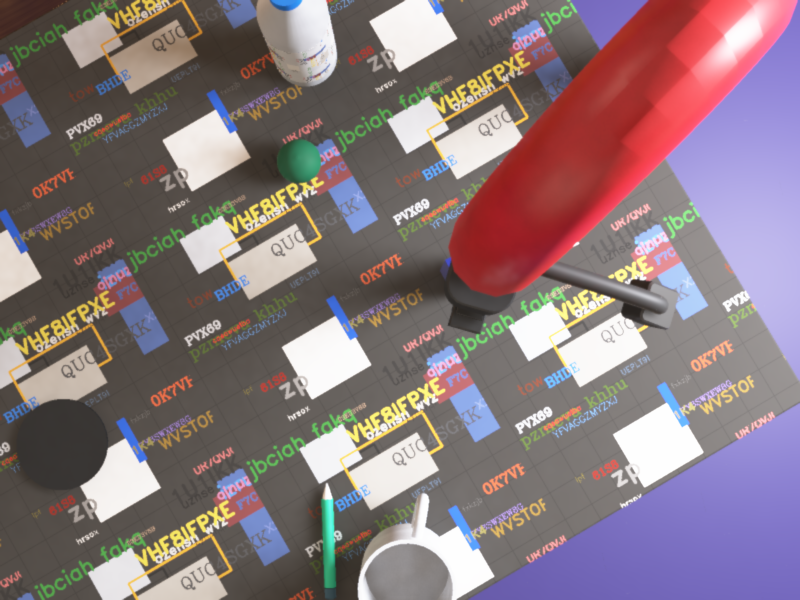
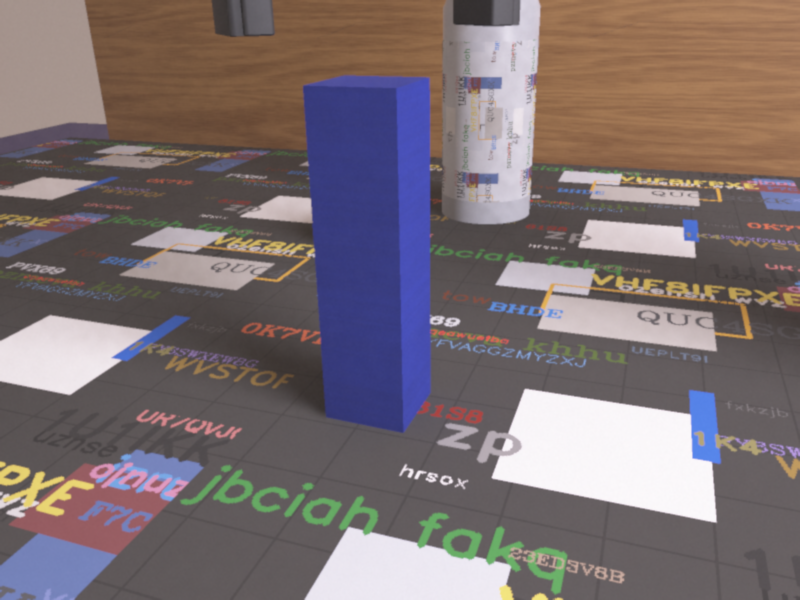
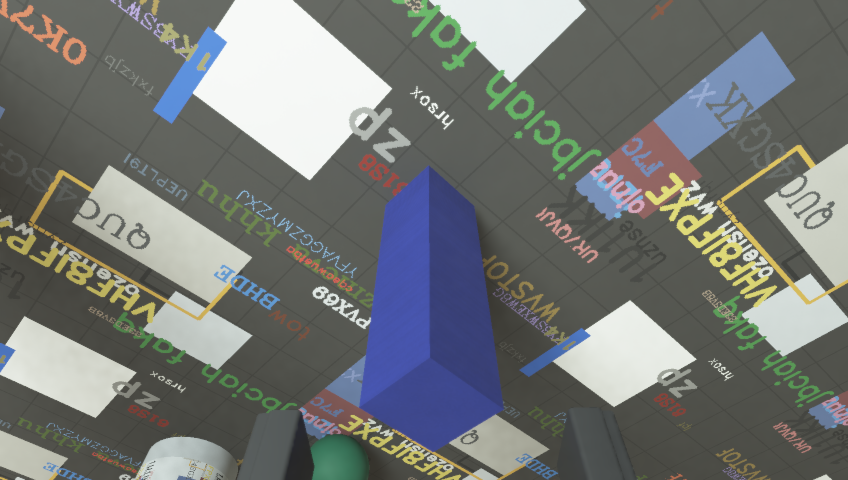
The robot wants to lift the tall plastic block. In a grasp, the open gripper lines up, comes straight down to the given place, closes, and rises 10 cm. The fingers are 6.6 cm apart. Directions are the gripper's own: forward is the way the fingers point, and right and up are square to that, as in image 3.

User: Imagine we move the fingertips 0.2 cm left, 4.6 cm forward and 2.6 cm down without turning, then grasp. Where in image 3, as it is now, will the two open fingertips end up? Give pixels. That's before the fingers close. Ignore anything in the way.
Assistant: (338, 372) and (521, 370)

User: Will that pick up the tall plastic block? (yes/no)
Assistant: no

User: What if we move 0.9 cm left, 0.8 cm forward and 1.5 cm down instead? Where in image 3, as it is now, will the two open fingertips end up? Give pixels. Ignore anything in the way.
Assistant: (290, 447) and (518, 446)

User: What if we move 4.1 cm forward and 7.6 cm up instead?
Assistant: (295, 105) and (563, 100)

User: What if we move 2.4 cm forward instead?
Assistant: (324, 368) and (544, 366)

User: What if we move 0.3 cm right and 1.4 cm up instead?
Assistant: (311, 404) and (579, 402)

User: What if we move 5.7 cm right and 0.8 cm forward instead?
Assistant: (522, 411) and (765, 409)

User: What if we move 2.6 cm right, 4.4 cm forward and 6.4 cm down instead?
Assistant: (416, 441) and (582, 440)

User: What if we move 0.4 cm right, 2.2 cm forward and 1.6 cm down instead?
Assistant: (341, 409) and (552, 408)

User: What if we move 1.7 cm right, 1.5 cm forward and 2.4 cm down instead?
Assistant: (383, 444) and (596, 443)
